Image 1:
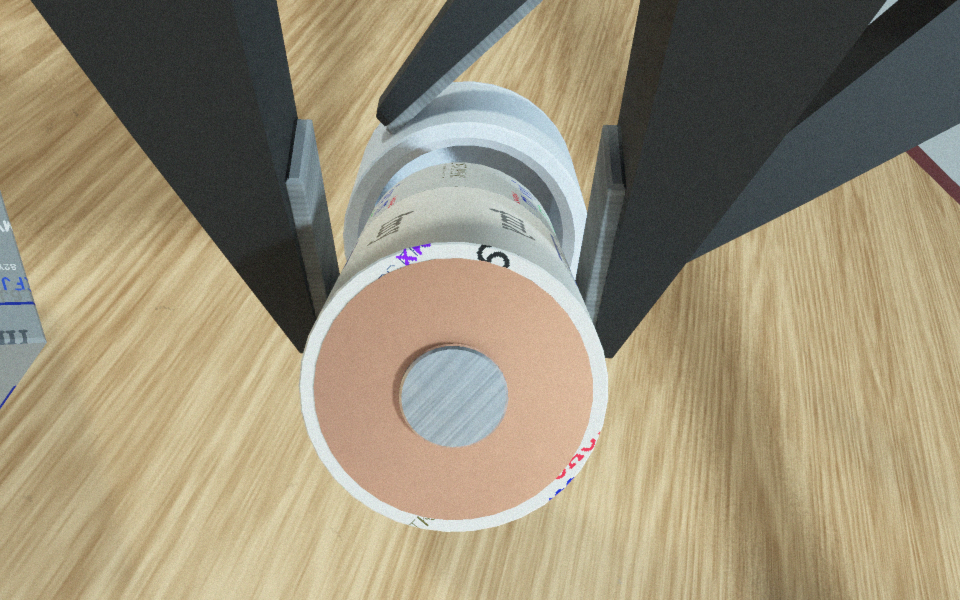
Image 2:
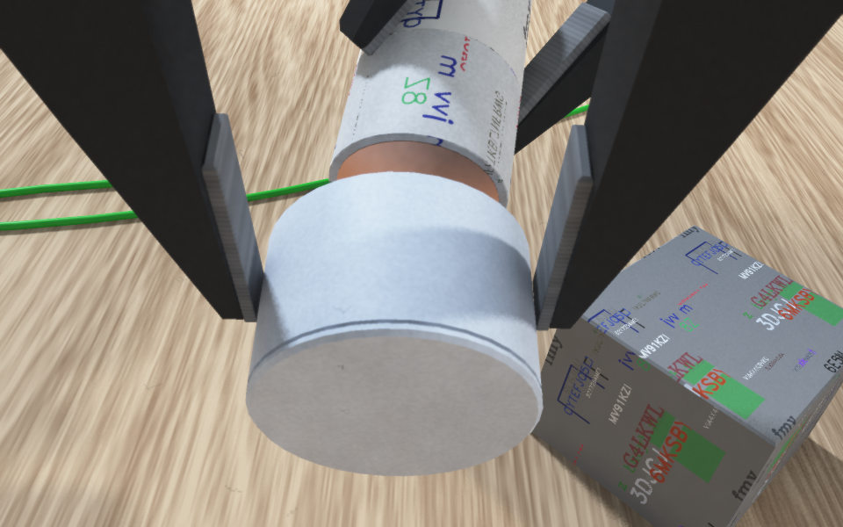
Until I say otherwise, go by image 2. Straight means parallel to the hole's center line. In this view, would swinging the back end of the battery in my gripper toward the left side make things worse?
No
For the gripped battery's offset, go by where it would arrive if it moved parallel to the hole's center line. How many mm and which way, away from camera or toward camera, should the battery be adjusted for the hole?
1.1 mm away from the camera.
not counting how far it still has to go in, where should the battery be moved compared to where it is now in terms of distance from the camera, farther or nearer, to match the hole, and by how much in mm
farther, 1.1 mm
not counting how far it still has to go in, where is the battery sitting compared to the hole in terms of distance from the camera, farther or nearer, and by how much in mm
nearer, 1.1 mm
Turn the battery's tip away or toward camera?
toward
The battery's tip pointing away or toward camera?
away
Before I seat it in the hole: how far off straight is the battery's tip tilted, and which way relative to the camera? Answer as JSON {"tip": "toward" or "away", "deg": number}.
{"tip": "away", "deg": 7.1}
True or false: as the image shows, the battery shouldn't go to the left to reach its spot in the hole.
False
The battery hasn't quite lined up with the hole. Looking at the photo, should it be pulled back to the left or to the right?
It should be pulled back to the left.
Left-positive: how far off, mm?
-3.0 mm
